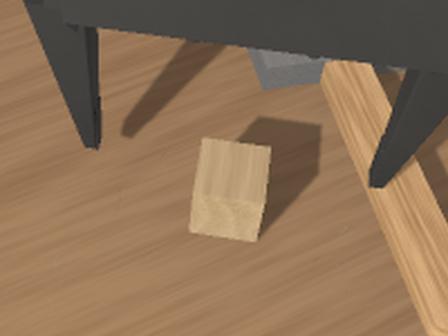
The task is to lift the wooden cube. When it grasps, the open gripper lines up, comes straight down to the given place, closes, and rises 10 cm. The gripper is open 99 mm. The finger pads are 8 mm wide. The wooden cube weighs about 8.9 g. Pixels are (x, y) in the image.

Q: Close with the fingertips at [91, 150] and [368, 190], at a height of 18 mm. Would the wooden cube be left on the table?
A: No.
